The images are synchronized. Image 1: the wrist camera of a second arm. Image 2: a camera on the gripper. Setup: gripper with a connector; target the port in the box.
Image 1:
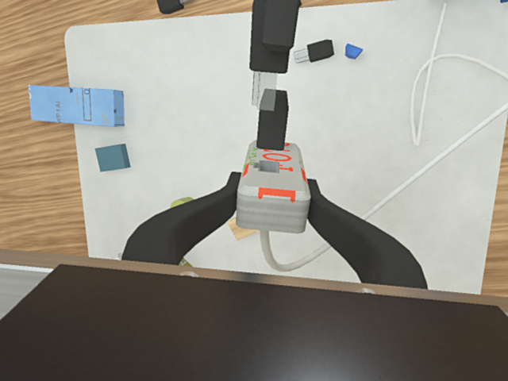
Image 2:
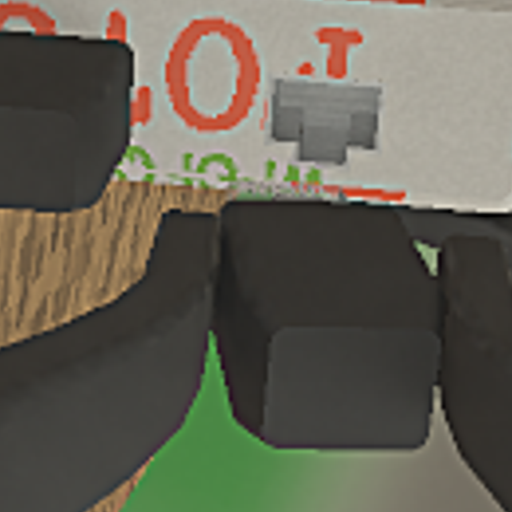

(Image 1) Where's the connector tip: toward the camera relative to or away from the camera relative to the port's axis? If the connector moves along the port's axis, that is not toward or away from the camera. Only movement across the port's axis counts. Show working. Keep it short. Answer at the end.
Image 1: leading end at (266, 104), port at (269, 166)
Image 2: leading end at (281, 212), port at (324, 114)
Let g be the gap along the axis, d the offset away from image 1's camera, and s the offset to the right in image 1
s ≈ -3.6 mm
In image 1 it looks 24.3 mm out along the axis: 0.94 g + 0.35 d = 24.3
In image 2 it looks -2.5 mm across the axis (right is positive): -1.0 d - 0.1 s = -2.5
Solving: g = 24.8 mm, d = 2.9 mm
Final answer: away

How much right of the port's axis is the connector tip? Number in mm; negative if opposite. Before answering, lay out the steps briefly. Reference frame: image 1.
Leading end at (266, 104), port at (269, 166)
Gap along the axis ≈ 24.8 mm
Pushed straight in, it lands at (260, 163)
Its miss has a component of 8.6 px left
Scale that way ≈ 2.36 px/mm
Offset = 8.6 / 2.36 = 3.6 mm
Final answer: -3.6

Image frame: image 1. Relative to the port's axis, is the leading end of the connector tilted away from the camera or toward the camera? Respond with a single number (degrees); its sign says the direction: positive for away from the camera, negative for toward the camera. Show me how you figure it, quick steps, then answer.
If it were straight, the connector would be seen about 80° from end-on
It's seen about 68° from end-on
Its tail end leans 80 - 68 = 12° toward the camera, so its leading end points away from the camera
Final answer: 12
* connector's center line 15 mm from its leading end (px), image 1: (269, 65)
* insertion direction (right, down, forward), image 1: [-0.08, 0.90, 0.42]
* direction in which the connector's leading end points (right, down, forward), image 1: [-0.07, 0.80, 0.60]
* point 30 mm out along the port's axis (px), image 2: (309, 197)
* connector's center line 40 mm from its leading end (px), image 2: (348, 383)
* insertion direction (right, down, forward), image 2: [0.11, -0.39, 0.92]
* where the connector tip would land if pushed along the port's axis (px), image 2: (297, 142)
